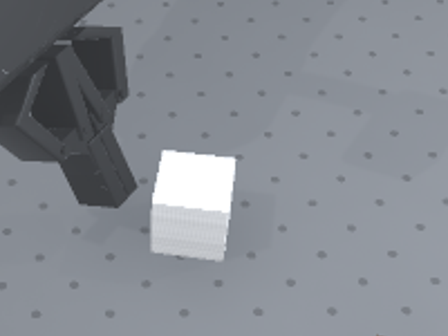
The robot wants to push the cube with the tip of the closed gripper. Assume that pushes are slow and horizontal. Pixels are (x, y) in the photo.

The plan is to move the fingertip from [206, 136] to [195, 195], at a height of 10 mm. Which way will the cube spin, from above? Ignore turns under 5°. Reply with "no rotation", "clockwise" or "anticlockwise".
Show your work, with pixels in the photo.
In the photo, it goes mostly down.
The center of mass is at [193, 205]. Projected to the push's height, it's at [192, 215].
The push's line passes through the center of mass.
Pushing down, through the center of mass, slides it with almost no turn.
Answer: no rotation
